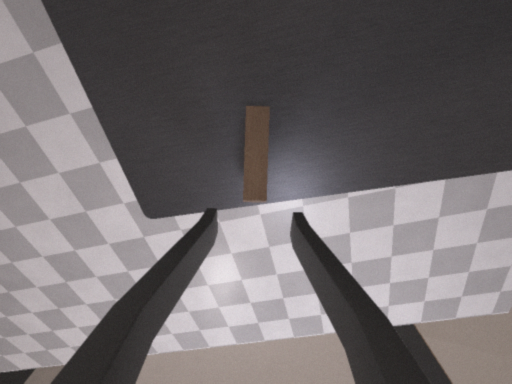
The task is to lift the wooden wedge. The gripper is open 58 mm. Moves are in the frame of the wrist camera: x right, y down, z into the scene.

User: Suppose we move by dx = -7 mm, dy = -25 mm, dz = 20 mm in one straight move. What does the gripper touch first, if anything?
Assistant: Nothing
